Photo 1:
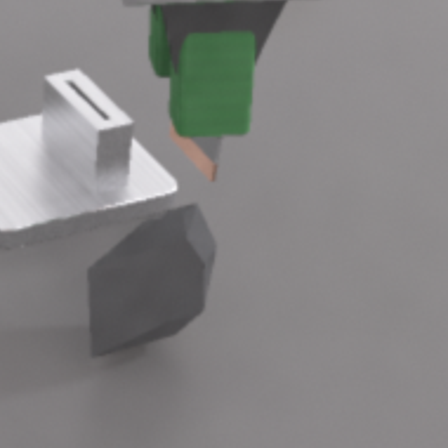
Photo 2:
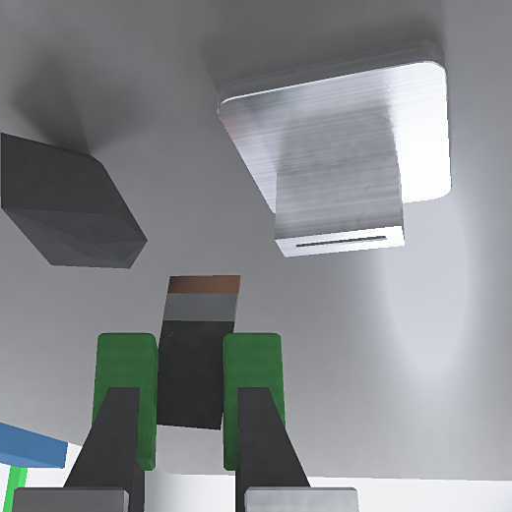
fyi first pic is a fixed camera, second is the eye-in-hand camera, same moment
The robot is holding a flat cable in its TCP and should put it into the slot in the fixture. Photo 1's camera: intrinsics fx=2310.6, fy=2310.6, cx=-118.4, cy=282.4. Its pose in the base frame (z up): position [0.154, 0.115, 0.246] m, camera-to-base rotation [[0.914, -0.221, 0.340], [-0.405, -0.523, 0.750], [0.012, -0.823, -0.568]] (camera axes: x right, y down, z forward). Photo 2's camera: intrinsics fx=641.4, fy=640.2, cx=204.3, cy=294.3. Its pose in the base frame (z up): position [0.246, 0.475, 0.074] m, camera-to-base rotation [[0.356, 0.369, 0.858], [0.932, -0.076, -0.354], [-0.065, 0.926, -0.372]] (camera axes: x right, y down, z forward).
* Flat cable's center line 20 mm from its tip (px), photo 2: (190, 369)
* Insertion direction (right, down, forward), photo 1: [-0.01, 0.82, 0.57]
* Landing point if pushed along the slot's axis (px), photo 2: (205, 270)
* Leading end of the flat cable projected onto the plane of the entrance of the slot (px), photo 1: (191, 164)
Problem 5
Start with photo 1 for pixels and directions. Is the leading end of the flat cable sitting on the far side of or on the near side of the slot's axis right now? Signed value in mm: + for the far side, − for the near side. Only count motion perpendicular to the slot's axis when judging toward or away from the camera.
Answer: -21.4
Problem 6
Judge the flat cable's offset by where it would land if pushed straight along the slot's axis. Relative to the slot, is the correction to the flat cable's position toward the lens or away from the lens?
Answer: Away from the lens
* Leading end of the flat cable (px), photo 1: (191, 158)
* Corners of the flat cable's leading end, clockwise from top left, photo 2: (170, 276), (239, 275), (241, 276), (171, 277)
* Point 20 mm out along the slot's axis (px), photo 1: (94, 8)
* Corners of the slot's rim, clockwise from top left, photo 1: (65, 80), (72, 79), (111, 118), (104, 119)
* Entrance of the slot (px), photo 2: (339, 242)
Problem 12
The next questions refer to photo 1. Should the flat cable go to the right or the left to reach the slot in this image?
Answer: The left
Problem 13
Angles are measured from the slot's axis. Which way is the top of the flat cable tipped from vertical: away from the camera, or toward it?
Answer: toward
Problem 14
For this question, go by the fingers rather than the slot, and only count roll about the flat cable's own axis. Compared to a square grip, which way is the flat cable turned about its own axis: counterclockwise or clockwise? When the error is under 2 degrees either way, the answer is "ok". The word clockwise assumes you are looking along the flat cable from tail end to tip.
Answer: Counterclockwise
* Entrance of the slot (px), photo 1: (88, 99)
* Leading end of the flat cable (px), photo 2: (204, 276)
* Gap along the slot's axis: 1.4 mm
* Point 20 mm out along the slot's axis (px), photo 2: (340, 345)
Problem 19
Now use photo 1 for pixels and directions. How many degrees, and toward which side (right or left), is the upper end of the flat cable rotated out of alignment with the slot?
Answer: 2.6° to the right
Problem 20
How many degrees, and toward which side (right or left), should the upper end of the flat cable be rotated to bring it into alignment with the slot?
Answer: 2.6° to the left
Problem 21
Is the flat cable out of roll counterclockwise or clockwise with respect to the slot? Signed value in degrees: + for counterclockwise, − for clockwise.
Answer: 0.3
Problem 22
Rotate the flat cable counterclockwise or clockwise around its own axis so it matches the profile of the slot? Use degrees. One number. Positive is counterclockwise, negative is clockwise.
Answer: -0.3
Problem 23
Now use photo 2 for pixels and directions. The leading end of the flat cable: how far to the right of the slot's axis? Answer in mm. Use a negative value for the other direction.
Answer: -26.0
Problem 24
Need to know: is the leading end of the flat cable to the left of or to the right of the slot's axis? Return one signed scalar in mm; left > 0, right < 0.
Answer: 26.0
